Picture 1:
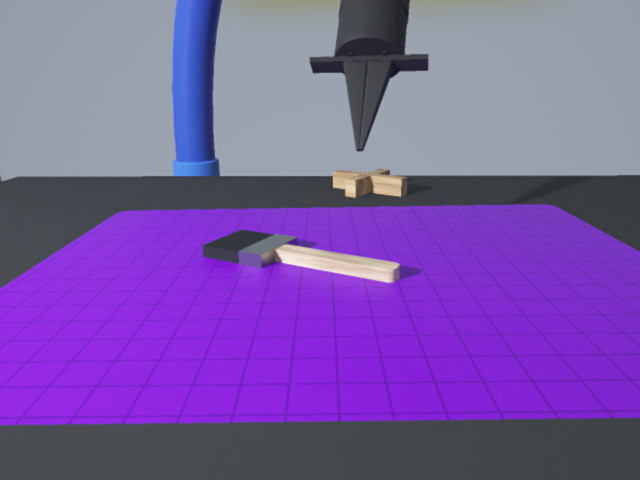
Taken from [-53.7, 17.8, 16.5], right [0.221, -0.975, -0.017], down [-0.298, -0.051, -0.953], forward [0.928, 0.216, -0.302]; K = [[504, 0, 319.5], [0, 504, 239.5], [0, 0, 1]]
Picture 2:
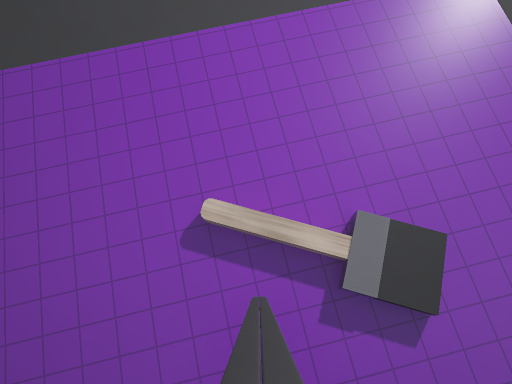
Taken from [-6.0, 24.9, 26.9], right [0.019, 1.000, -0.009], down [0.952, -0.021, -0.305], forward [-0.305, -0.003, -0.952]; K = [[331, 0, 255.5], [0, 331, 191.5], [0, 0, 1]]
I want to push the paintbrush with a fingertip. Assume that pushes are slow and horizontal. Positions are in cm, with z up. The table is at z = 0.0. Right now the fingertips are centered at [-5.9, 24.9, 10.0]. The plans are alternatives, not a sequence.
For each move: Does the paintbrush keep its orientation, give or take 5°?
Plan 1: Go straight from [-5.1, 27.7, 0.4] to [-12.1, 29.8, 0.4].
No
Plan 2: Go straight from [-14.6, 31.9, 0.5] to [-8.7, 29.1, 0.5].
No
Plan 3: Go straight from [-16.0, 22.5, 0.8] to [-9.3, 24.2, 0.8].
No
